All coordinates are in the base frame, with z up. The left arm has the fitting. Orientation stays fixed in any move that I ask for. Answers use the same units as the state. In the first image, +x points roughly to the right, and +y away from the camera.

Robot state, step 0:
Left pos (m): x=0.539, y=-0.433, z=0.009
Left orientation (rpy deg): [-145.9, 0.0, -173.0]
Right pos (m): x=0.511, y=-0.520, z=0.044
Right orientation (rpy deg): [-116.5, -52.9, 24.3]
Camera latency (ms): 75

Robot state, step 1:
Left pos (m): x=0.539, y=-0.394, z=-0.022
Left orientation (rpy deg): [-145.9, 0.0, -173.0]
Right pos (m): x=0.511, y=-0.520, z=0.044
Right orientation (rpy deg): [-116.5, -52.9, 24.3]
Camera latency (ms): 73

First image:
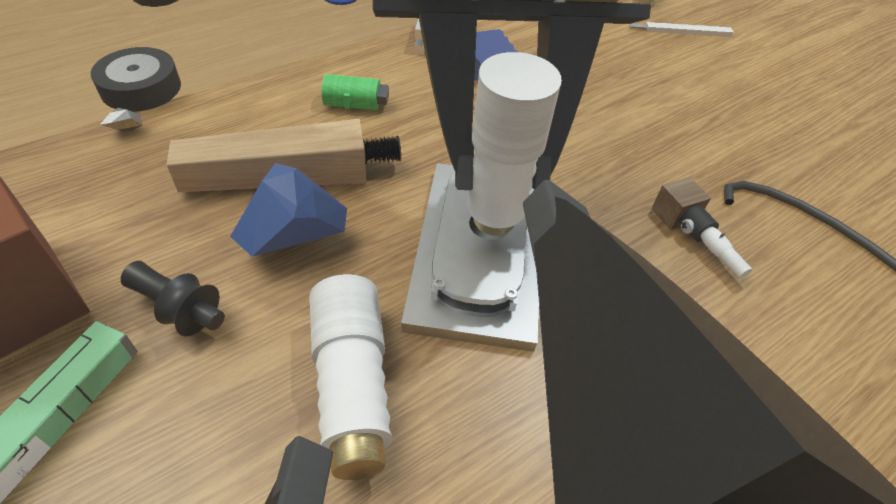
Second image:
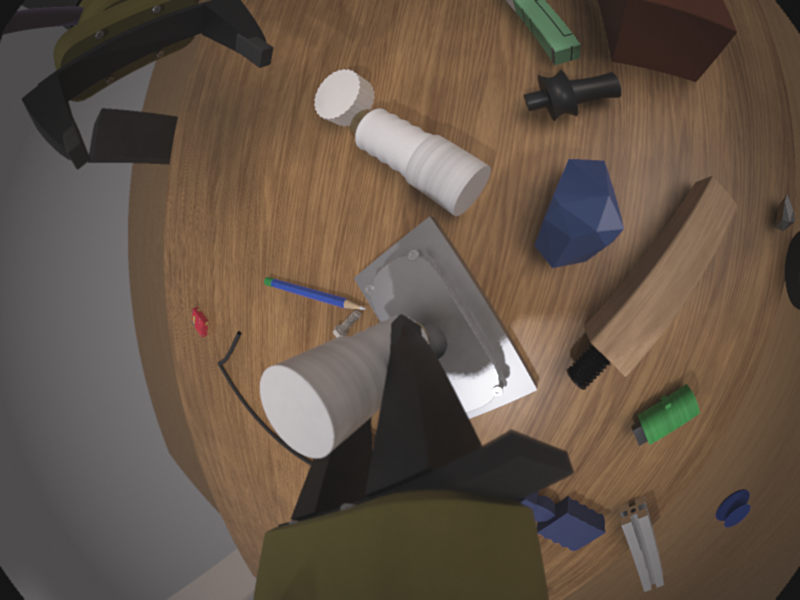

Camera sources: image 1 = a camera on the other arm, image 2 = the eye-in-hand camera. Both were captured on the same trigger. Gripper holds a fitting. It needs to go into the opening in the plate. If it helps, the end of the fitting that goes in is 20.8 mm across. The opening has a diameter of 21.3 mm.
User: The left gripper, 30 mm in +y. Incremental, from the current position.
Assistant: x=0.000, y=0.030, z=0.000

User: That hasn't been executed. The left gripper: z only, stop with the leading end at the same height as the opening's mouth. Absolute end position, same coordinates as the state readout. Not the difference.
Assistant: x=0.539, y=-0.394, z=-0.033

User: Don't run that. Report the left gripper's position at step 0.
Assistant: x=0.539, y=-0.433, z=0.009
